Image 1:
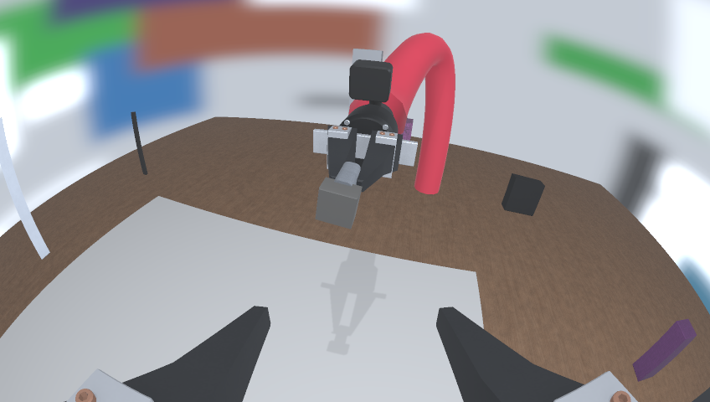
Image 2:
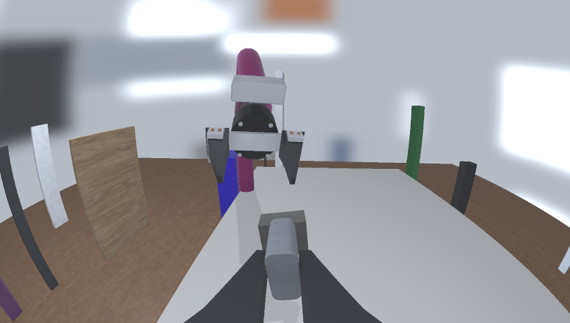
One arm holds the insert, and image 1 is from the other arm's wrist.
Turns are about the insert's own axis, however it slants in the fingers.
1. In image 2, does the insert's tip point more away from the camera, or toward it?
away

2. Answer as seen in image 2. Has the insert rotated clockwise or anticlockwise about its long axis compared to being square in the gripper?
anticlockwise

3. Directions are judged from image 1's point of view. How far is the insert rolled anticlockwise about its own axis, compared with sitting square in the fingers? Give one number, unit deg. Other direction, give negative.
-6.8
